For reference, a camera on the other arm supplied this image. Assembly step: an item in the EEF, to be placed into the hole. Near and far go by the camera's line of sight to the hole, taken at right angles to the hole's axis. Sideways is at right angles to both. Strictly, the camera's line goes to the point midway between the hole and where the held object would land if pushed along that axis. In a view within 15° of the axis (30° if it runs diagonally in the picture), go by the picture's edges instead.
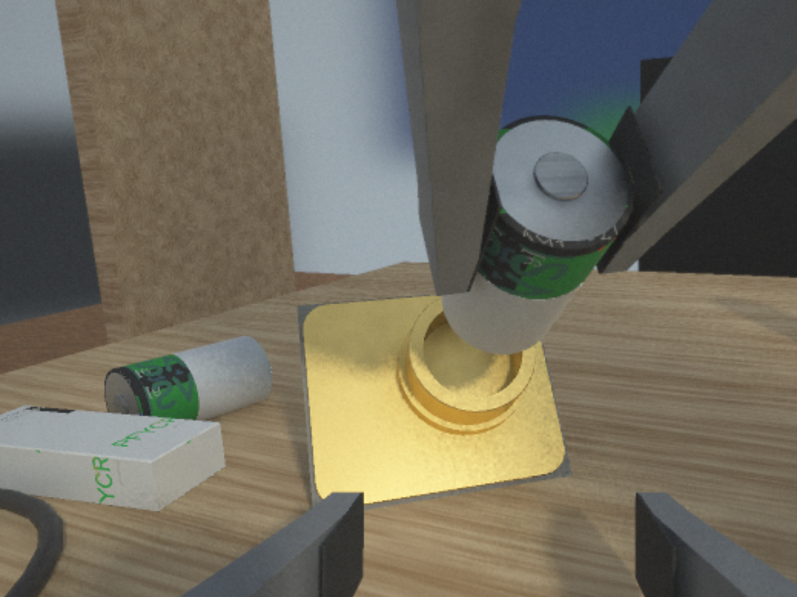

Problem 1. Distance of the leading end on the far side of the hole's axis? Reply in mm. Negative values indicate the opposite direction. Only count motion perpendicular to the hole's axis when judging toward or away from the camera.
-0.5
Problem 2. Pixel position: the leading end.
(498, 300)
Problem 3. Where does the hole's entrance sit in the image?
(473, 349)
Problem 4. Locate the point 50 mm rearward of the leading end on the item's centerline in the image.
(545, 206)
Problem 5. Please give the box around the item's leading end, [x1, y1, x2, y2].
[441, 249, 553, 354]
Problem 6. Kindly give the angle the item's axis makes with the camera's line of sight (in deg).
27.5°
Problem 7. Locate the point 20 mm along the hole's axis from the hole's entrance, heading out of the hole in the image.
(484, 326)
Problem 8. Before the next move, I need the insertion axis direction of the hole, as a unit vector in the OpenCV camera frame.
[-0.21, 0.42, 0.88]
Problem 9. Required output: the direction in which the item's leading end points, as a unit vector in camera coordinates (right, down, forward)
[-0.21, 0.41, 0.88]
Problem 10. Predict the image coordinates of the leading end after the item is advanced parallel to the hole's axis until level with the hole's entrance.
(474, 350)
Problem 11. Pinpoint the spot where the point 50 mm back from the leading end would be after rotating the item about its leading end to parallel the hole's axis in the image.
(544, 206)
